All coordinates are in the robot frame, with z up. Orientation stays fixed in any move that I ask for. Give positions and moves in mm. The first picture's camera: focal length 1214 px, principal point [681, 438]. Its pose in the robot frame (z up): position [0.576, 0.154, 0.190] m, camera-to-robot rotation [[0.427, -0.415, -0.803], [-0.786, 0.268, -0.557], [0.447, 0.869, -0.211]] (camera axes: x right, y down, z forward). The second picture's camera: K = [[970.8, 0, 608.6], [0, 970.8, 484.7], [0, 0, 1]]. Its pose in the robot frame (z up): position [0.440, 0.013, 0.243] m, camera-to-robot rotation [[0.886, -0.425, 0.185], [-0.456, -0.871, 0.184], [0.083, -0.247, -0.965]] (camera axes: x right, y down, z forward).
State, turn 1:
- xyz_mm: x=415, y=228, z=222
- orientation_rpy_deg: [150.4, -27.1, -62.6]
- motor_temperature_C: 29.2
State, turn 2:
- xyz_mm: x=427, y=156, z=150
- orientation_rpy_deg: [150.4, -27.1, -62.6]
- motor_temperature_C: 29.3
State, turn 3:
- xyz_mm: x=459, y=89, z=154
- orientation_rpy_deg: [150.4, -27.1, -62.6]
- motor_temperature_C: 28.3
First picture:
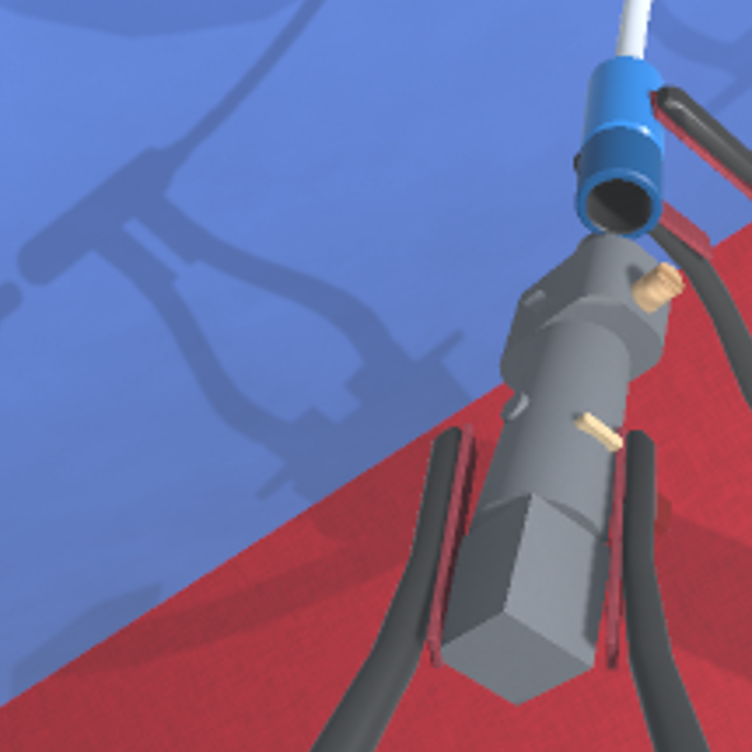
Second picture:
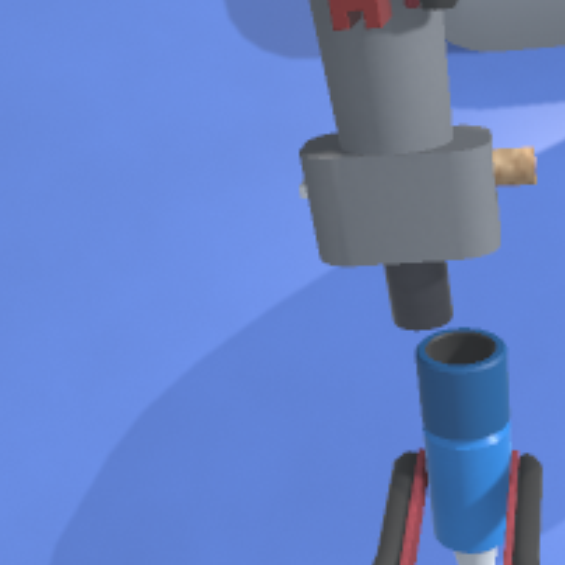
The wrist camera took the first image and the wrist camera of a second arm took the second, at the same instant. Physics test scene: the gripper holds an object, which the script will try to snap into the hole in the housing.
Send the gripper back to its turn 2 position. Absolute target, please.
x=427, y=156, z=150
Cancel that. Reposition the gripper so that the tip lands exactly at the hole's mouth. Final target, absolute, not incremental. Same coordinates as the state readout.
x=462, y=85, z=149
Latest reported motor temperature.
28.3 C
